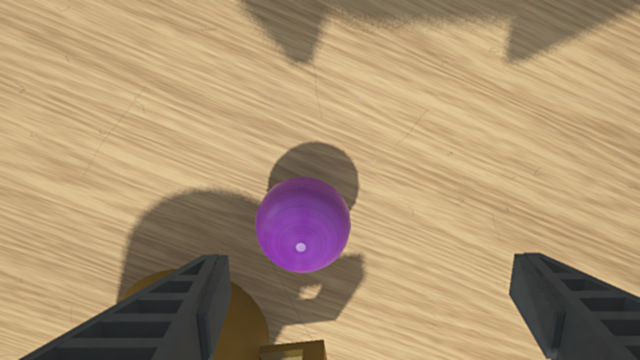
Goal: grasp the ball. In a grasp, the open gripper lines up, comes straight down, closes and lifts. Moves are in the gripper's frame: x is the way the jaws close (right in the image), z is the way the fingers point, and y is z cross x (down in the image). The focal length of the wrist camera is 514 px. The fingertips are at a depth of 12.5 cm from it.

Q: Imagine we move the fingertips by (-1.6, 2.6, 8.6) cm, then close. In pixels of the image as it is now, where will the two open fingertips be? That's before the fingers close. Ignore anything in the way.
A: (232, 220) and (394, 218)

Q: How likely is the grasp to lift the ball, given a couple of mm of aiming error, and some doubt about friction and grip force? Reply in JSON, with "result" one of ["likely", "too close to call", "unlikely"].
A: {"result": "likely"}

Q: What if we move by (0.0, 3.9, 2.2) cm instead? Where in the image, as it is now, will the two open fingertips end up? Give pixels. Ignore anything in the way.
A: (252, 346) and (471, 345)

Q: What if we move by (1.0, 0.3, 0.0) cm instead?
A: (272, 285) and (551, 283)
